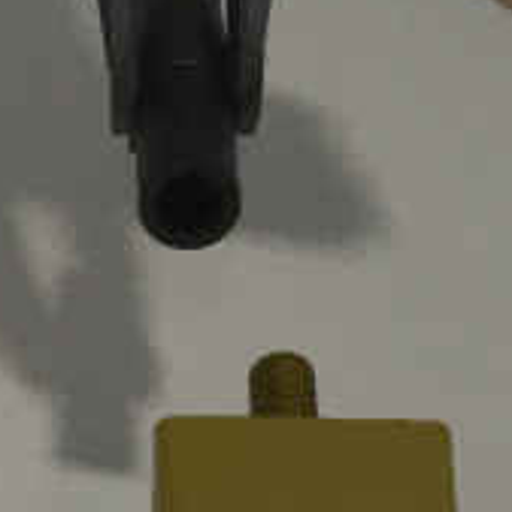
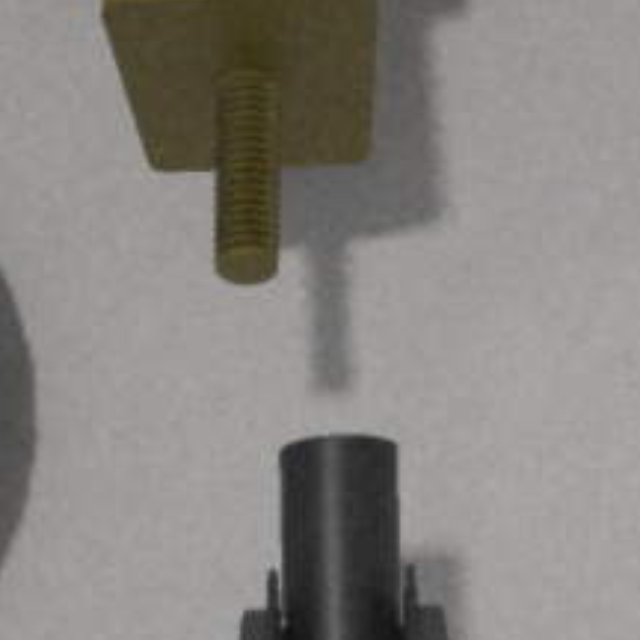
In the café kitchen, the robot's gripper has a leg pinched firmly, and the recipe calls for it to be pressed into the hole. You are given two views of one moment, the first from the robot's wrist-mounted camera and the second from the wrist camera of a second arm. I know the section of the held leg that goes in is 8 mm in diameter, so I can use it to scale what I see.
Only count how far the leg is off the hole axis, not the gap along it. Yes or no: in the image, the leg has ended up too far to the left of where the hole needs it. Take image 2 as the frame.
Yes

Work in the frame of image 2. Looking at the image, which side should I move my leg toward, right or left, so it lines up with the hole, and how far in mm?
Right, 10.1 mm

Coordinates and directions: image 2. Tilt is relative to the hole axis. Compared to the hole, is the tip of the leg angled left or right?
Left.

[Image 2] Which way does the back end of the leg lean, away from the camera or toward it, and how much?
Away from the camera, 4 degrees.

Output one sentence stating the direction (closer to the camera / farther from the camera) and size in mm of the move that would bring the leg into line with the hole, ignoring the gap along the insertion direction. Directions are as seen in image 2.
Move it 8.0 mm closer to the camera.

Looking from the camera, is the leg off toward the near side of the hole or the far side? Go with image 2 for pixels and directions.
Far side

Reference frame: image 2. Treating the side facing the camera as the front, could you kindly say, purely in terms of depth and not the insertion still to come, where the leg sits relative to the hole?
Behind it
